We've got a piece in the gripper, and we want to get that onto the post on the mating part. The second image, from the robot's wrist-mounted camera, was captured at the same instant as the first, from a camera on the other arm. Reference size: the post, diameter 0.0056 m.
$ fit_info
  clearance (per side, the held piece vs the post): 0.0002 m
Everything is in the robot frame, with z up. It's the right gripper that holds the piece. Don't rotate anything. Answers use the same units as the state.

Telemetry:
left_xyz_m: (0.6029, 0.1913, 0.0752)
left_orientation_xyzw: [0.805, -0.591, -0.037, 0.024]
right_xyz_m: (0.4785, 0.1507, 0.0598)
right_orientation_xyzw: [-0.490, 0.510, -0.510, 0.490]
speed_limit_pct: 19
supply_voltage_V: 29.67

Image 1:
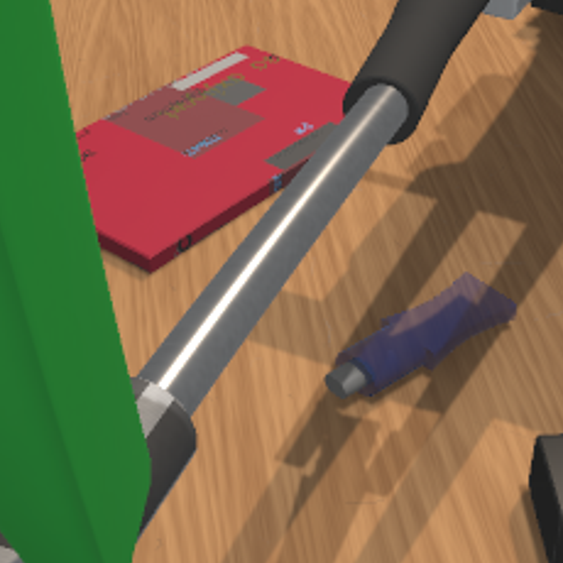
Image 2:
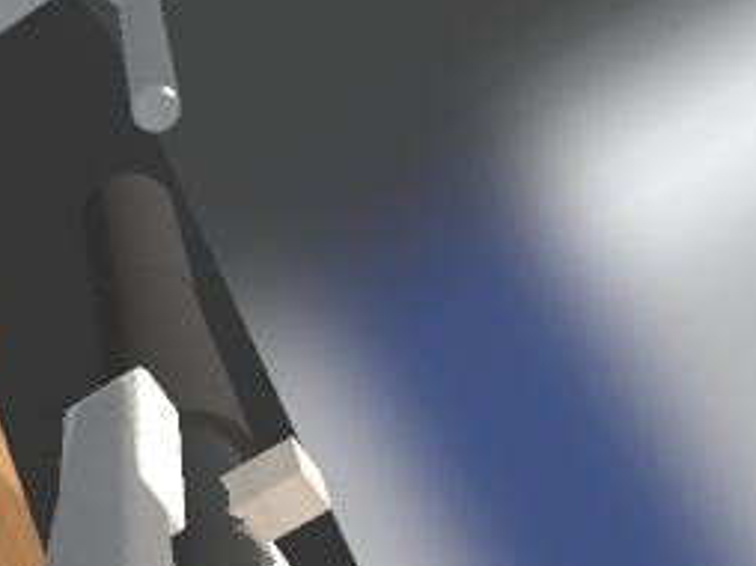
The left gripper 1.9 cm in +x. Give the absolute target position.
(0.6219, 0.1913, 0.0752)
